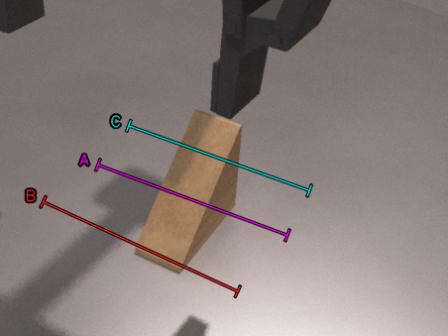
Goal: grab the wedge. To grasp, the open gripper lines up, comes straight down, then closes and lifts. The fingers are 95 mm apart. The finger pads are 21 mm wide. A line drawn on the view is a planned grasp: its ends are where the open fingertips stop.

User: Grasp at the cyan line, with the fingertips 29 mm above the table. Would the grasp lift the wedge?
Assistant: Yes
